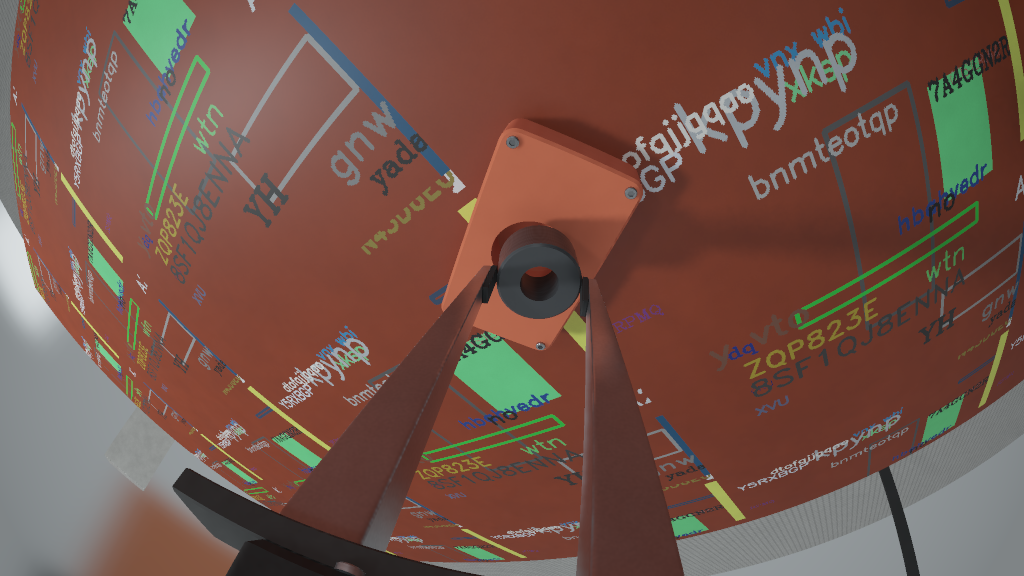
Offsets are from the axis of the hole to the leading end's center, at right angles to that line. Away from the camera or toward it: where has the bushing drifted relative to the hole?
Toward it
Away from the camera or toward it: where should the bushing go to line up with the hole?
Away from it
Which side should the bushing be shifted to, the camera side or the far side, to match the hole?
The far side, 4.7 mm.
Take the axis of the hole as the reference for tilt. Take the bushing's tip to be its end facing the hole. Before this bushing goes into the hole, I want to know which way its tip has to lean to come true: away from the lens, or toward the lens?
Toward the lens
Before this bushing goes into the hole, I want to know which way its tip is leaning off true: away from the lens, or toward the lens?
Away from the lens
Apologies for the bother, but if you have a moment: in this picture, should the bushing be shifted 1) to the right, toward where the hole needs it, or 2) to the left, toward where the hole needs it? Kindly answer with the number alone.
2
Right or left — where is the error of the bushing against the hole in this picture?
Right
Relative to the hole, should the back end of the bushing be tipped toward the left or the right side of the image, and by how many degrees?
Toward the left side, 6 degrees
